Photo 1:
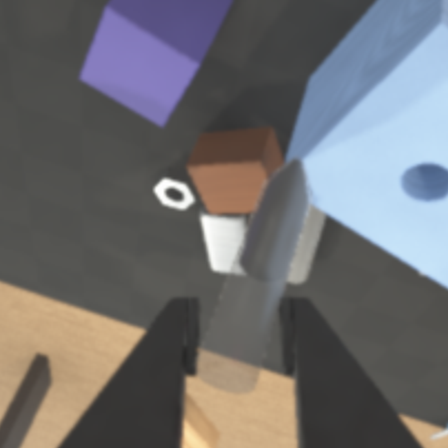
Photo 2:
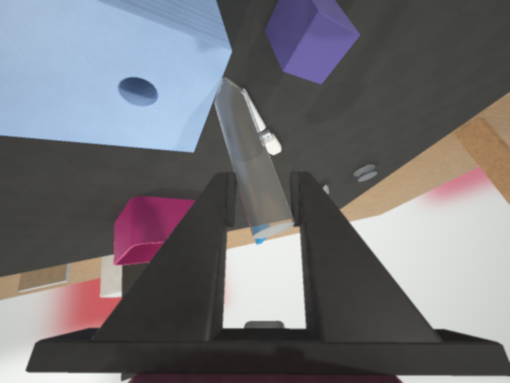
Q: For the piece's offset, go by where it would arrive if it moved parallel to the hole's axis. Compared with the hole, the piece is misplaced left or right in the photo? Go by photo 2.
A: Right
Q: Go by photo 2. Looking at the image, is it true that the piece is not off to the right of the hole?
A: No
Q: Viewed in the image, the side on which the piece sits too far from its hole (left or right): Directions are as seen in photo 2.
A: Right
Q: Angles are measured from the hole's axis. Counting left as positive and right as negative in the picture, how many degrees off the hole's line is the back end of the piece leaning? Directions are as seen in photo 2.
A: -2°
